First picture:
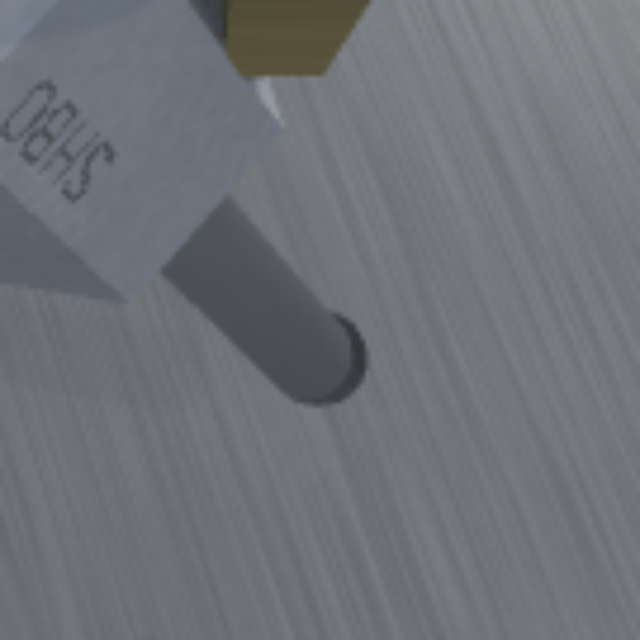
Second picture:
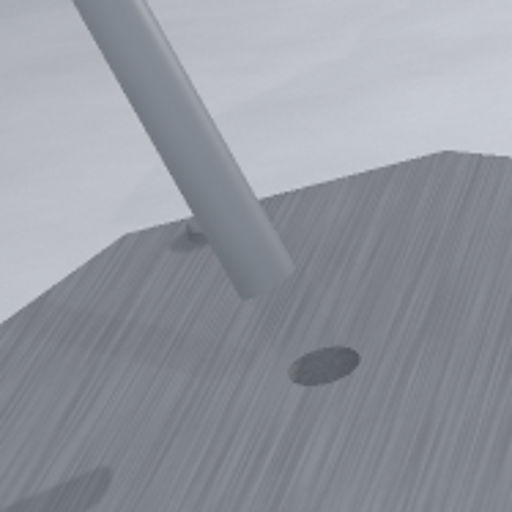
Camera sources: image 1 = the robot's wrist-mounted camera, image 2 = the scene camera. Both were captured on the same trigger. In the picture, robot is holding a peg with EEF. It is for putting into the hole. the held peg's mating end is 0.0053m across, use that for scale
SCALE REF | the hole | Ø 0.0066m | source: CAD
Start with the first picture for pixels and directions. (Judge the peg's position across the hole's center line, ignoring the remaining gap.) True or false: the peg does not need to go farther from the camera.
False
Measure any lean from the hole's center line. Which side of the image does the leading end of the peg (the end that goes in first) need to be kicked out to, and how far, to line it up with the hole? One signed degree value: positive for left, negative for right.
18.9°
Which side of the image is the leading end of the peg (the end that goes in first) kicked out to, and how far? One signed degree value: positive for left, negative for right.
-18.9°
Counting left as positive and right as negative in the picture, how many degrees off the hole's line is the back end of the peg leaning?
18.9°
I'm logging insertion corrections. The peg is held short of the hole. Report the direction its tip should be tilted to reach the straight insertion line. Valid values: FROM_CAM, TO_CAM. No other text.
TO_CAM
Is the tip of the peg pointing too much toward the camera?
No
